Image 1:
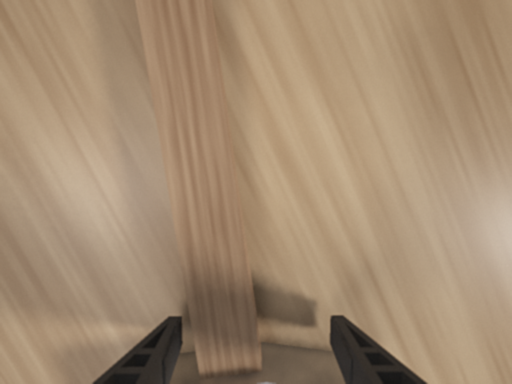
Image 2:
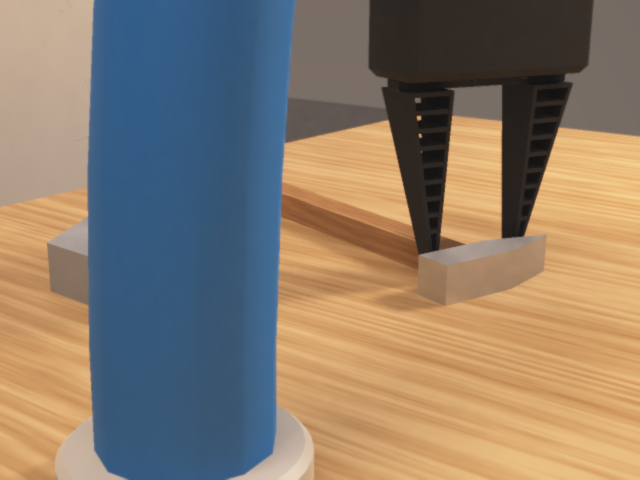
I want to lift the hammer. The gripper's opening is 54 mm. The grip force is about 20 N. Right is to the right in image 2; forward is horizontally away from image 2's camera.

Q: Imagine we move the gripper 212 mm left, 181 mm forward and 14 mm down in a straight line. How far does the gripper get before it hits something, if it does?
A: About 104 mm
